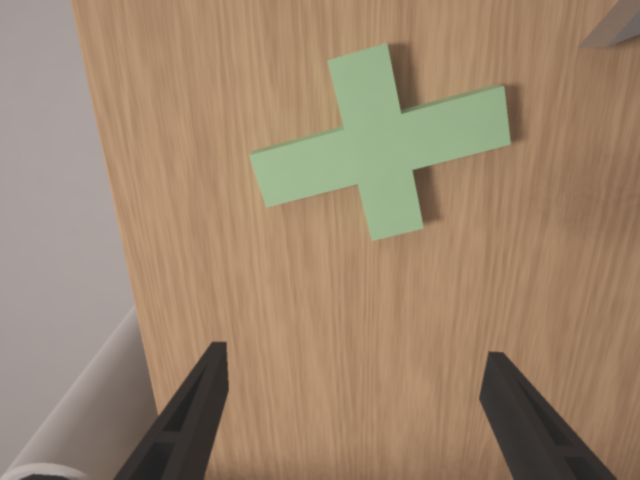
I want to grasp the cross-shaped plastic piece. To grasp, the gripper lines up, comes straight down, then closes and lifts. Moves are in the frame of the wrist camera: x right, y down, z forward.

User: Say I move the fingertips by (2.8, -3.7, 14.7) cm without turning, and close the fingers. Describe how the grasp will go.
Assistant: It's held firmly, and lifts cleanly.

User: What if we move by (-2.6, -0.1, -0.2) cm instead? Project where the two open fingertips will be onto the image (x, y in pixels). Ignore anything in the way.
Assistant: (119, 364) and (380, 373)

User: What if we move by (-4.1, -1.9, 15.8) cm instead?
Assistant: (212, 260) and (318, 264)

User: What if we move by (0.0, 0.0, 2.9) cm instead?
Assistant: (246, 340) and (450, 347)

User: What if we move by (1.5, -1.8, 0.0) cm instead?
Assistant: (290, 294) and (545, 303)
